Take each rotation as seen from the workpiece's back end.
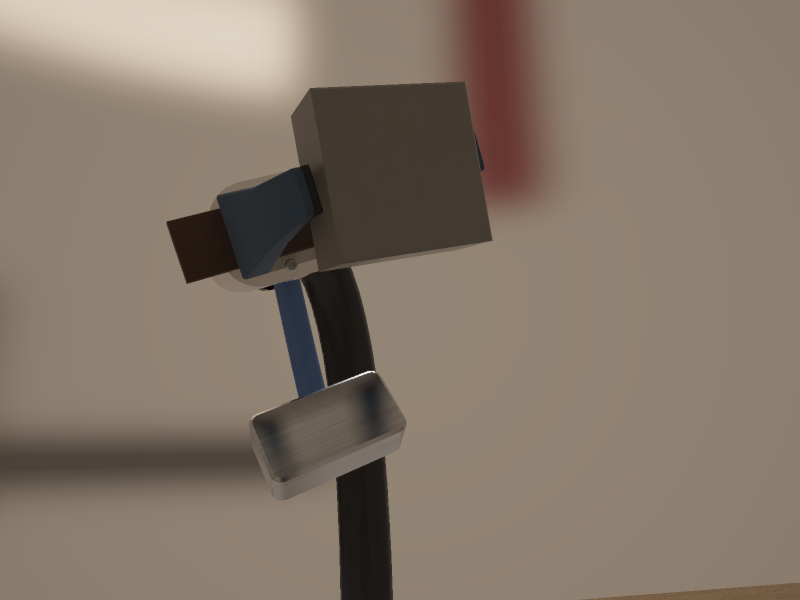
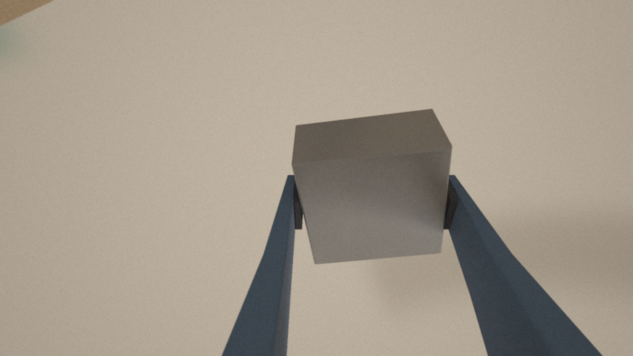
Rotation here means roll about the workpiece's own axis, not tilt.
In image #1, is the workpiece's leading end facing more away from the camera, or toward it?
Toward

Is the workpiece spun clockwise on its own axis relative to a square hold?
No
